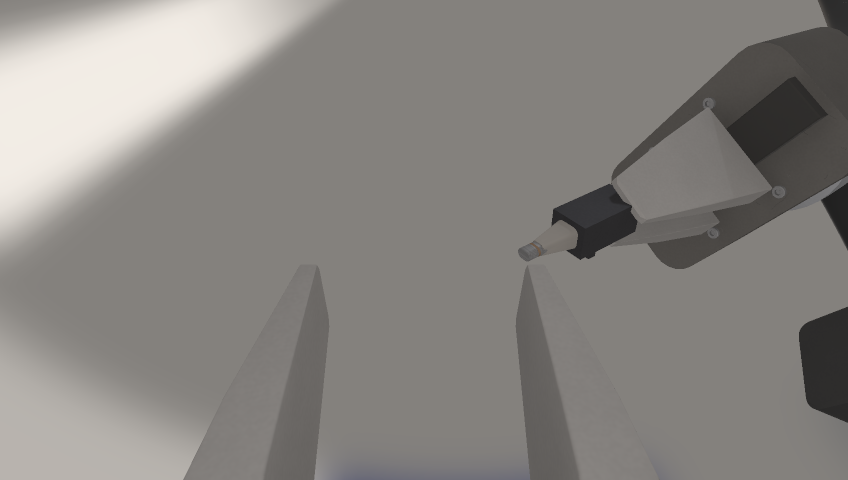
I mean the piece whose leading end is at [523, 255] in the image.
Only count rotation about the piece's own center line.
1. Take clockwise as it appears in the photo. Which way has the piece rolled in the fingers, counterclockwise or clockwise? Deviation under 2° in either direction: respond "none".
counterclockwise
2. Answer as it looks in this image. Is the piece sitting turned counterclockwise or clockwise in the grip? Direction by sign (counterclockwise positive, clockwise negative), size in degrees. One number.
32
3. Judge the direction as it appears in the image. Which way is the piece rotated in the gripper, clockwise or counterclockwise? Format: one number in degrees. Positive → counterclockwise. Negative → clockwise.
32
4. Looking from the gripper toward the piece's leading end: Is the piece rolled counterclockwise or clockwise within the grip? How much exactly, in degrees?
clockwise, 32°
